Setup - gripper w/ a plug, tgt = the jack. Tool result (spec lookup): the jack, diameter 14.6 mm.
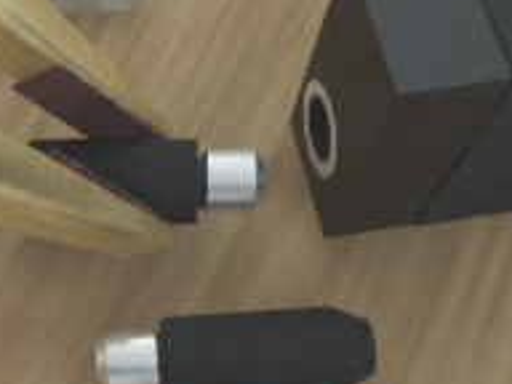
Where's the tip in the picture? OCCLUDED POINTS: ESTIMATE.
[263, 182]
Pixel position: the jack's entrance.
[319, 128]
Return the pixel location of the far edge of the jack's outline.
[309, 131]
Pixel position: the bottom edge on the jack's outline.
[324, 163]
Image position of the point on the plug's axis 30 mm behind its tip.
[122, 181]
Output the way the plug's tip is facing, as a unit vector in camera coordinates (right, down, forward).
[1.00, 0.01, -0.08]
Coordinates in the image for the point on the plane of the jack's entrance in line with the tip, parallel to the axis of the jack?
[321, 172]
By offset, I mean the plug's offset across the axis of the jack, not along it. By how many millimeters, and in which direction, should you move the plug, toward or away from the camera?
3 mm toward the camera
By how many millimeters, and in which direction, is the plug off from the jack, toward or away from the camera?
3 mm away from the camera
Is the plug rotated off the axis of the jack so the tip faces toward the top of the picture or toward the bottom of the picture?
Down
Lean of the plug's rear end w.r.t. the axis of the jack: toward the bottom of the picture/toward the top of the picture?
Up
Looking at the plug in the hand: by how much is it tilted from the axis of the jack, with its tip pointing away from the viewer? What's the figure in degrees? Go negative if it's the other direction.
-9
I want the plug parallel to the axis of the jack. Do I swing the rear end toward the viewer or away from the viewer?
Toward
